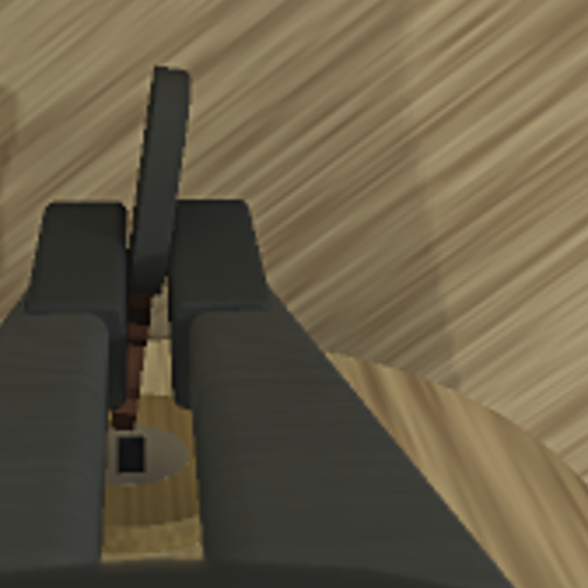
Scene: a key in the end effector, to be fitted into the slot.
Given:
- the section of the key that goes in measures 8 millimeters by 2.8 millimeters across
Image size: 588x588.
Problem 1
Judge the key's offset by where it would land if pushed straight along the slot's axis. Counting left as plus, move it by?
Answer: -1 mm

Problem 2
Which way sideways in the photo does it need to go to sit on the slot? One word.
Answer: right

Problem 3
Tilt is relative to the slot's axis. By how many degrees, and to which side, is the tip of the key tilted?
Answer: 9° to the left

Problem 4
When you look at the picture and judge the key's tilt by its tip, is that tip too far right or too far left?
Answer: The tip is too far left.

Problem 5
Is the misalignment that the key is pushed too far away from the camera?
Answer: Yes

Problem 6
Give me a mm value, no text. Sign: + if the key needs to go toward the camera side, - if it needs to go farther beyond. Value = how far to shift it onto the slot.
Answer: 3

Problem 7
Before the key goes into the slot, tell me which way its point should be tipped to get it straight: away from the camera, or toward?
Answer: Away

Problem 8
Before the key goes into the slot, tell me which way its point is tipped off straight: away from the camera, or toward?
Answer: Toward
